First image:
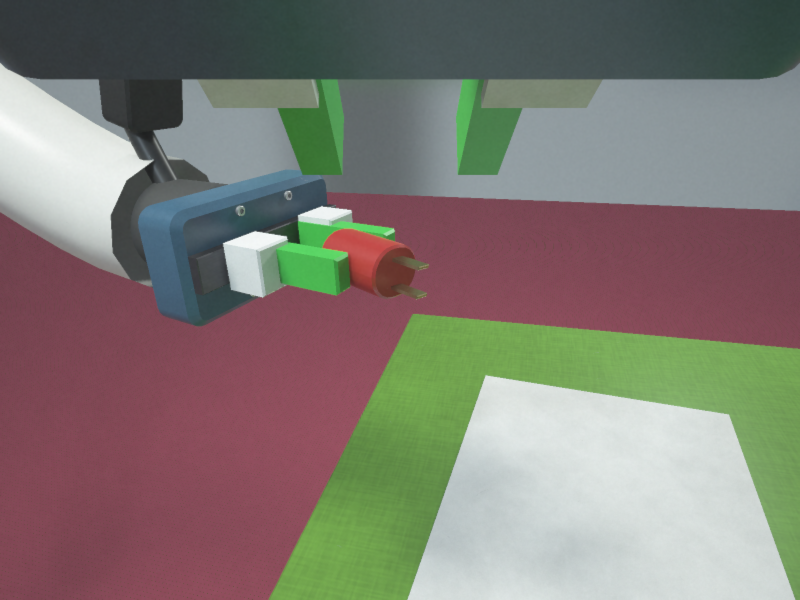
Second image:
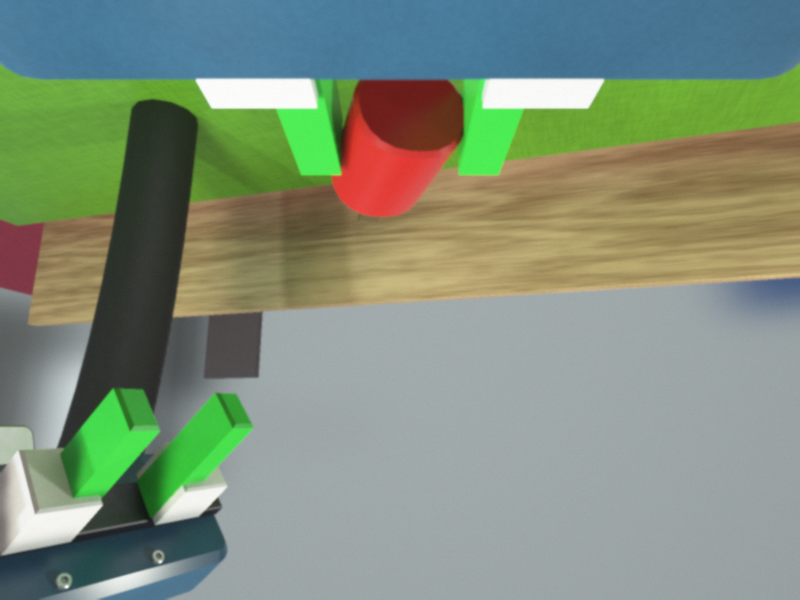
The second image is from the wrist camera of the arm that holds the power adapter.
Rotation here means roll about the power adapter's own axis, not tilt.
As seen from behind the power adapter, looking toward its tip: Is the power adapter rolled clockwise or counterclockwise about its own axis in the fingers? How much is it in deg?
5° counterclockwise
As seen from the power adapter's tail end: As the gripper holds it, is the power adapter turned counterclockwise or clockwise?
counterclockwise
